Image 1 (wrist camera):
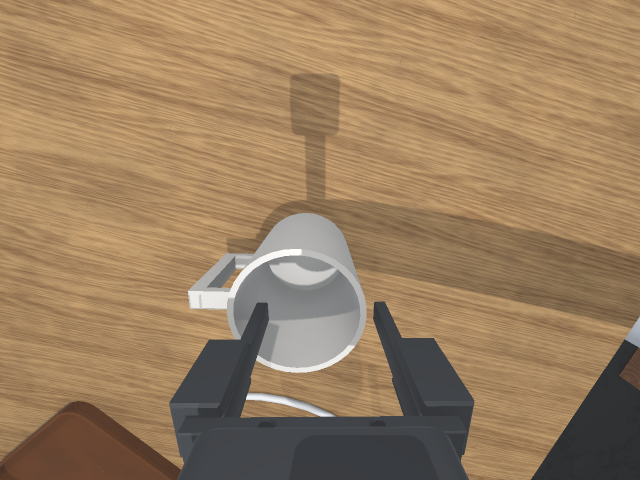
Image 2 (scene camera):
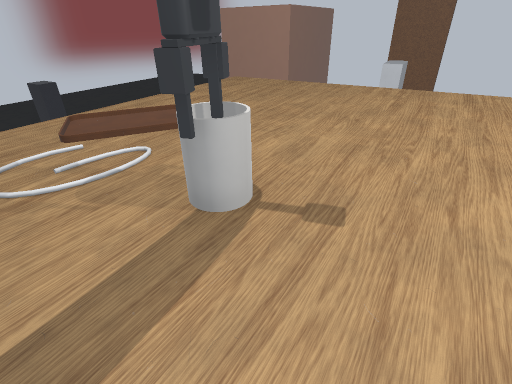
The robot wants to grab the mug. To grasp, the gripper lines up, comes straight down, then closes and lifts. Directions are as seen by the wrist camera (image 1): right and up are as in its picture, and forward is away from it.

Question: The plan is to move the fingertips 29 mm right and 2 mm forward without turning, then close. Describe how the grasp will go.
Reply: It's held firmly, and lifts cleanly.

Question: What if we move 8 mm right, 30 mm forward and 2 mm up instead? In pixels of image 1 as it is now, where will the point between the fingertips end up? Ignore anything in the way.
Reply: (331, 297)

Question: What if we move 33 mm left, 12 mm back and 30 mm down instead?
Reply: (263, 369)

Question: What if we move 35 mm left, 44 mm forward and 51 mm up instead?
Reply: (275, 229)

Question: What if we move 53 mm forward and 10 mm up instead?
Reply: (320, 280)
